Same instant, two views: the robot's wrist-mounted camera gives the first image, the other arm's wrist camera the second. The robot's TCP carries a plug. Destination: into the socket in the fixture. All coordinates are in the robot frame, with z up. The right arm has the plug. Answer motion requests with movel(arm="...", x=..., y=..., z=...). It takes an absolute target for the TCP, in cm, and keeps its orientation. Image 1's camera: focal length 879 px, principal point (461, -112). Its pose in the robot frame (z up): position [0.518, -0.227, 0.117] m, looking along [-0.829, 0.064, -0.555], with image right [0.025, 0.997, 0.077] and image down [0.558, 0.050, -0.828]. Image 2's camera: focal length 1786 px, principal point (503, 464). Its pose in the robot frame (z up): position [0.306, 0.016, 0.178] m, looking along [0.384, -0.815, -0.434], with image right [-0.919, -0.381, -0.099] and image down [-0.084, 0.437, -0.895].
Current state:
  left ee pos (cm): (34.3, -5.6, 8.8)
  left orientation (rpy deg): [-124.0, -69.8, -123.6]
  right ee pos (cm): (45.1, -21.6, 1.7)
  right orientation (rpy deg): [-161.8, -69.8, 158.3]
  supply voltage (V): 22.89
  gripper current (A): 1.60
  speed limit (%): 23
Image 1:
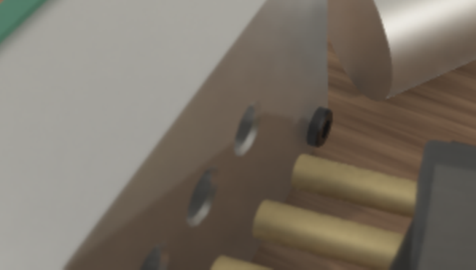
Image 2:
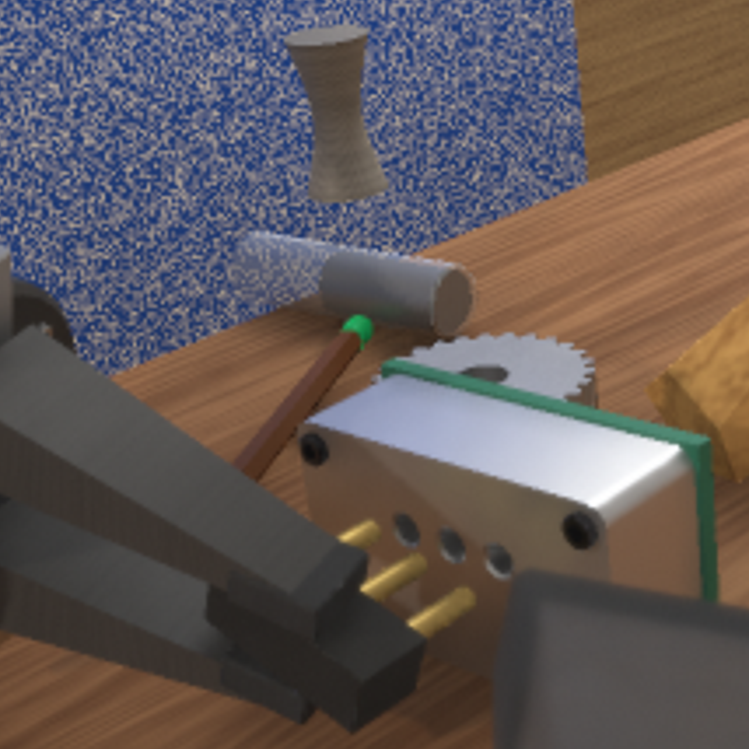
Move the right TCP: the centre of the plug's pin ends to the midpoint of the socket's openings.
movel(arm="right", x=44.8, y=-22.4, z=1.7)
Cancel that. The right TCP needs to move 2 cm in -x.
movel(arm="right", x=43.1, y=-21.6, z=1.7)
